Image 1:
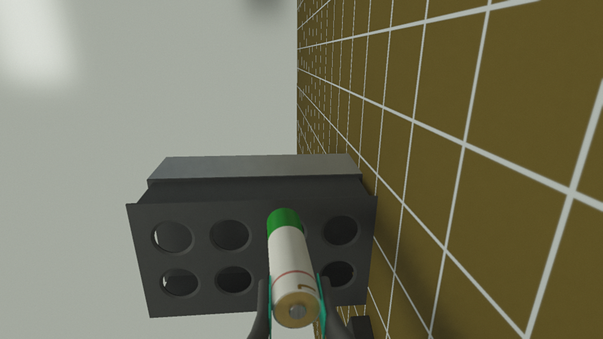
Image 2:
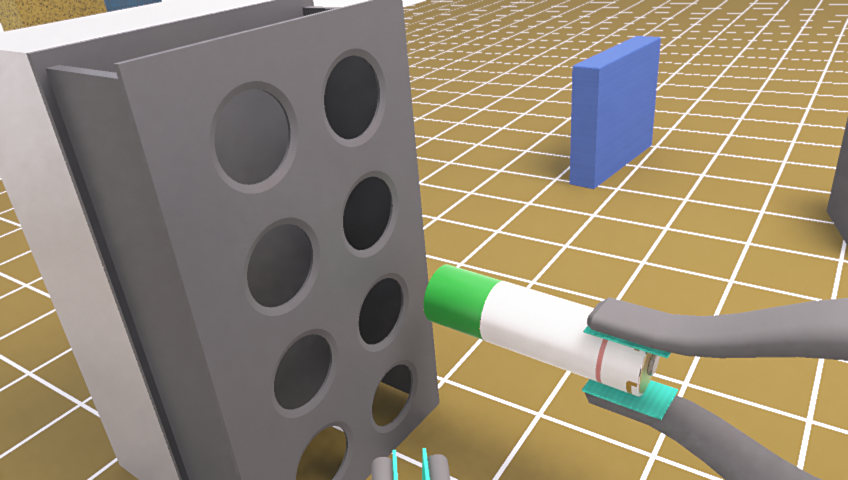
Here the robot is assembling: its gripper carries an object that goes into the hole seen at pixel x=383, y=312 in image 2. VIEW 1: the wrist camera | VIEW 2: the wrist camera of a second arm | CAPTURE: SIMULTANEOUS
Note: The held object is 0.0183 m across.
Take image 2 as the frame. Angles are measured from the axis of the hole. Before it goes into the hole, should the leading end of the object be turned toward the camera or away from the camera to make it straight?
away

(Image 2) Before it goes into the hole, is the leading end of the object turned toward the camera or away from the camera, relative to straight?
toward

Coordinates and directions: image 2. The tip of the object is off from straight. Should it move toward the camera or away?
away

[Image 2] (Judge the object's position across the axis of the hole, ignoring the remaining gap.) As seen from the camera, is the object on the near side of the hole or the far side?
far

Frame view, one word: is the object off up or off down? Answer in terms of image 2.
up
